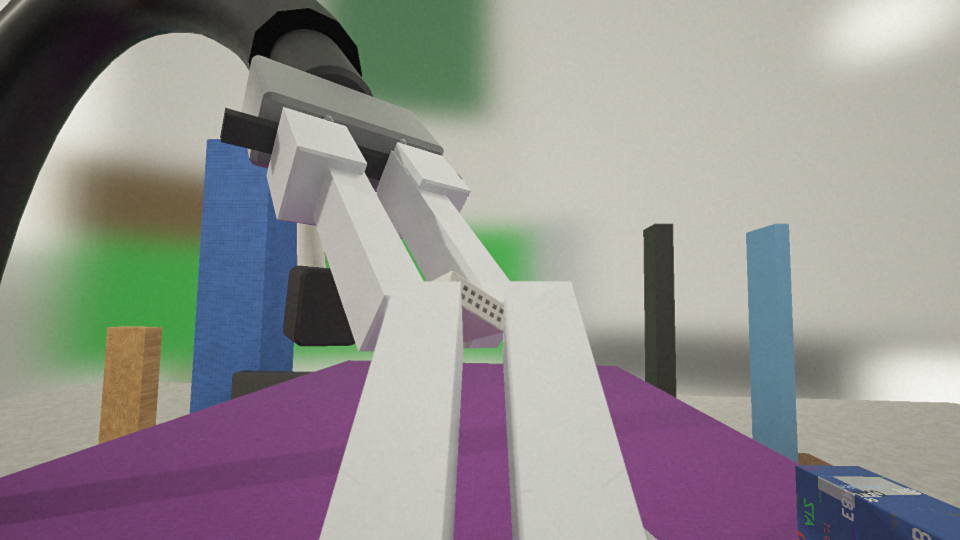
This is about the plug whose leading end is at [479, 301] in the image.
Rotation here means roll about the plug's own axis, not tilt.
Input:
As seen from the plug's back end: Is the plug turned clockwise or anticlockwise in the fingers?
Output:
anticlockwise

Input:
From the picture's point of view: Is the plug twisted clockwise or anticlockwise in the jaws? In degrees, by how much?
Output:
clockwise, 28°
